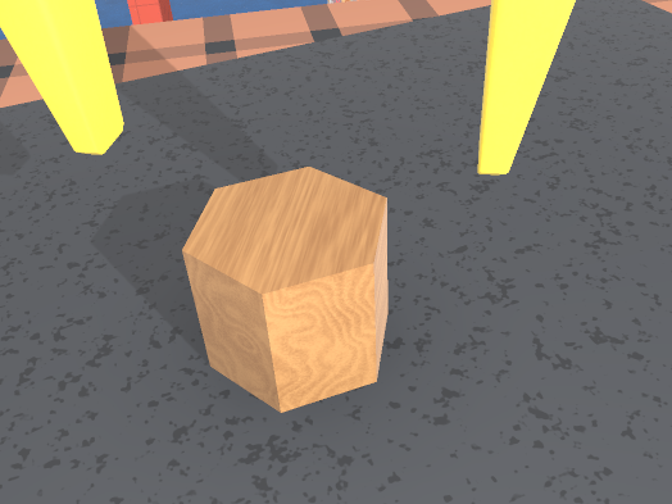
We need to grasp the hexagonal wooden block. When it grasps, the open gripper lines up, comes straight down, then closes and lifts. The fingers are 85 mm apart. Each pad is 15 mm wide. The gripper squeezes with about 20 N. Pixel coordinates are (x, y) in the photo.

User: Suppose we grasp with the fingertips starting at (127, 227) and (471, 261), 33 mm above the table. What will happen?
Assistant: It's held firmly, and lifts cleanly.
